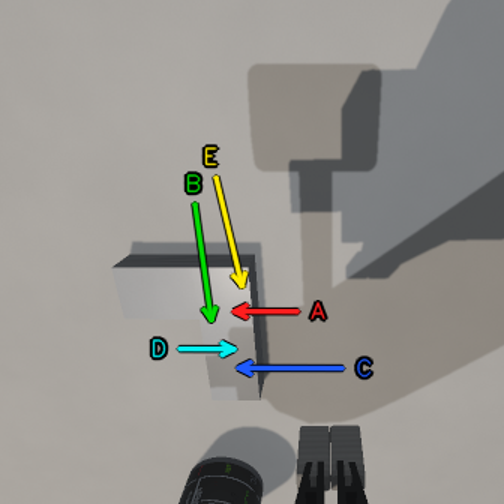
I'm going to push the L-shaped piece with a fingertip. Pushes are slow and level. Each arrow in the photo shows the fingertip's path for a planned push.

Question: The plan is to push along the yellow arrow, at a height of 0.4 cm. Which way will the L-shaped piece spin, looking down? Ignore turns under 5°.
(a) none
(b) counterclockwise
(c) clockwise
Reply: c

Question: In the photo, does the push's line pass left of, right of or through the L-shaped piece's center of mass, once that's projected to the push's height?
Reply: Right of it

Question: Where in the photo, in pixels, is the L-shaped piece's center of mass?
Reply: [210, 316]

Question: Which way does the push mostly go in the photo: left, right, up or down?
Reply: down
